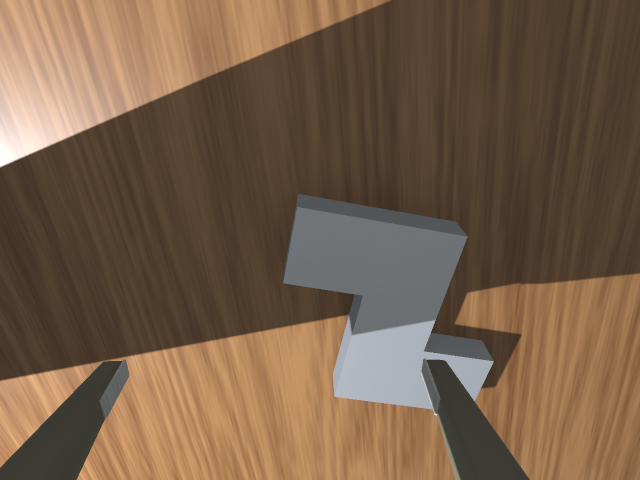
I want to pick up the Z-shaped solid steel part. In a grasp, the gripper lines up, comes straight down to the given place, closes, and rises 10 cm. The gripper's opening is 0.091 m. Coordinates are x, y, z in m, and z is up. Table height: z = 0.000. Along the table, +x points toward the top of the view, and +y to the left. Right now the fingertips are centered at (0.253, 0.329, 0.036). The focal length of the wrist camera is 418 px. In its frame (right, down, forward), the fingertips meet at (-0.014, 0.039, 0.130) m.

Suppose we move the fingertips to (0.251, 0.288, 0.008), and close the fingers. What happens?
It's held firmly, and lifts cleanly.

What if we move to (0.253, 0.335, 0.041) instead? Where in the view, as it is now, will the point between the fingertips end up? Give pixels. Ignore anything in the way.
(255, 379)

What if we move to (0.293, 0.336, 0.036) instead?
(243, 251)

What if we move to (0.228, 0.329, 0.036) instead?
(279, 422)
